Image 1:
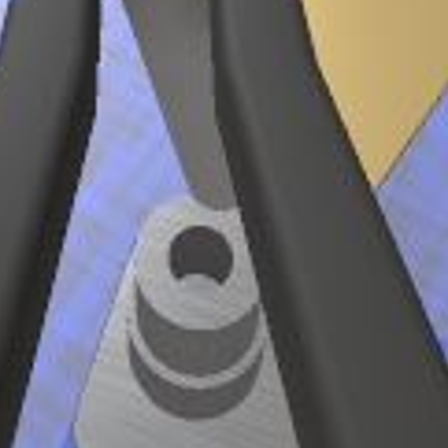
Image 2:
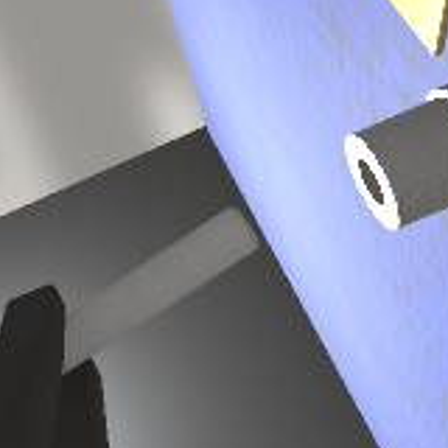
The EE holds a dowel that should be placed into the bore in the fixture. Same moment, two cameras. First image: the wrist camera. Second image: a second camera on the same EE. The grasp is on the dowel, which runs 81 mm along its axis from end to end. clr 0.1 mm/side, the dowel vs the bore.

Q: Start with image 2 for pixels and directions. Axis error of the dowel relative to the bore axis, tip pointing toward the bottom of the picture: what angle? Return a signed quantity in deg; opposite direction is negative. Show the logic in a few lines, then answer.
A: Tip at (248, 224)
50 mm back along its center line: (87, 330)
If it were straight, that would be at (68, 301)
The difference has a component of 34.2 px toward the bottom of the picture
At about 3.87 px/mm, that's 34.2 / 3.87 = 8.8 mm
Its back end leans asin(8.8 / 50) = 10° that way, so its tip points toward the top of the picture
=> -10
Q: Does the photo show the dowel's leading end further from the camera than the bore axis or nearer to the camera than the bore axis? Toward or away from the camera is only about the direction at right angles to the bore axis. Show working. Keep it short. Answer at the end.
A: Image 2: tip at (248, 224), bore at (370, 182)
Image 1: tip at (223, 179), bore at (200, 258)
Let g be the gap along the axis, d the offset away from image 2's camera, and s the offset downward in image 2
s ≈ -2.4 mm
In image 2 it looks 30.6 mm out along the axis: 0.97 g + 0.26 d = 30.6
In image 1 it looks 12.6 mm out along the axis: 0.41 g + 0.78 d - 0.47 s = 12.6
Solving: g = 32.1 mm, d = -2.2 mm
=> Nearer
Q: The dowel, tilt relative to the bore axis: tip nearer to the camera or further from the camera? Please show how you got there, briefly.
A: If it were straight, the dowel would be seen about 84° from end-on
It's seen about 89° from end-on
Its back end leans 89 - 84 = 5° further from the camera, so its tip points nearer to the camera
=> Nearer
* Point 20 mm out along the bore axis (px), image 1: (203, 208)
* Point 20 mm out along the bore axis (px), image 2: (296, 214)
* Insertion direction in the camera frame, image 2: [0.91, -0.40, -0.09]
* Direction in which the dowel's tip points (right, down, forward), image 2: [0.81, -0.56, -0.15]
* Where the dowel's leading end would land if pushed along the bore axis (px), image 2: (368, 173)
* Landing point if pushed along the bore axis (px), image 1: (216, 262)
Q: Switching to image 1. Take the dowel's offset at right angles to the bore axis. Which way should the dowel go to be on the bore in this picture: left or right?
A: left
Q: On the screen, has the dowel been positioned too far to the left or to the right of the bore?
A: It has been positioned too far to the right.
